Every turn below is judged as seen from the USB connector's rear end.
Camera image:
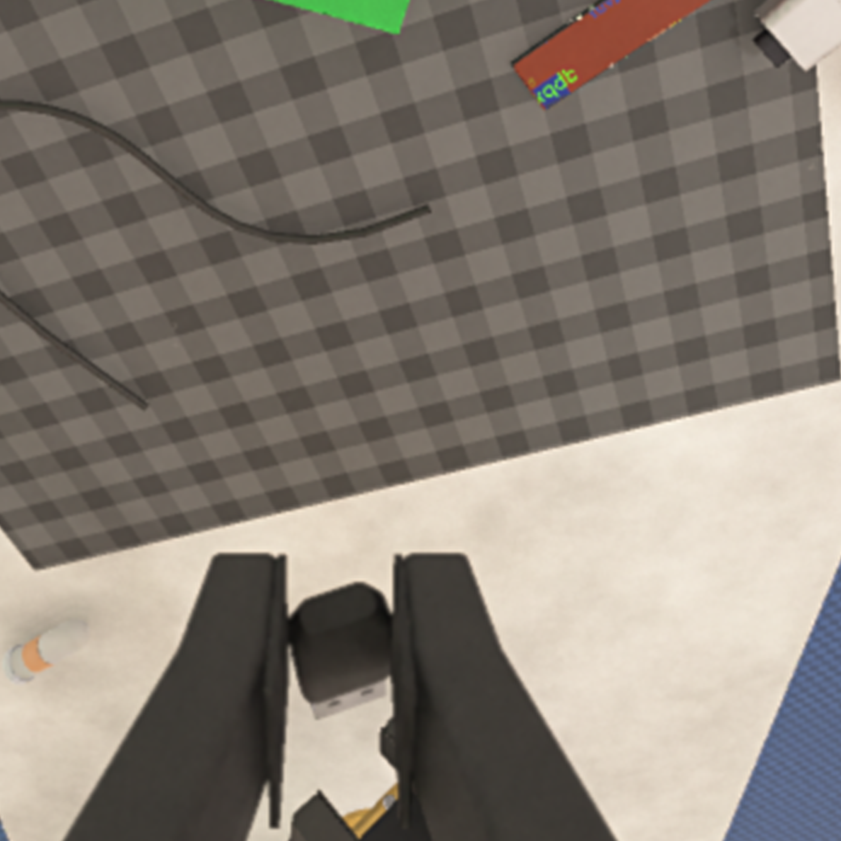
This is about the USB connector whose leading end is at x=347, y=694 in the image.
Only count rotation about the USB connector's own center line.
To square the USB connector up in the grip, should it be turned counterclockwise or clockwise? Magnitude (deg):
clockwise, 18°
